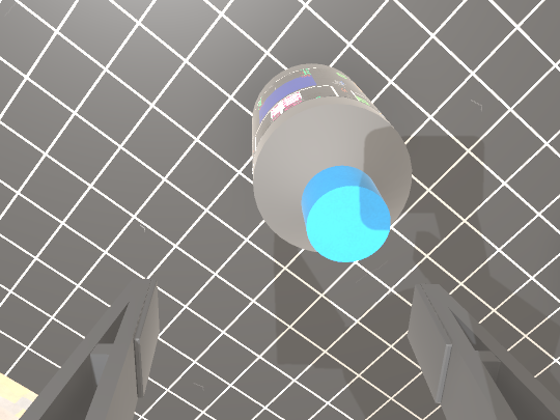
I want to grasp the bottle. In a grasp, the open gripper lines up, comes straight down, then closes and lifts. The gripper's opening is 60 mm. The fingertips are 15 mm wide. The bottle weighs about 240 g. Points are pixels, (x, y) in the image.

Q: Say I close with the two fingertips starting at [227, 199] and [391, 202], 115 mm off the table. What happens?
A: It's held firmly, and lifts cleanly.
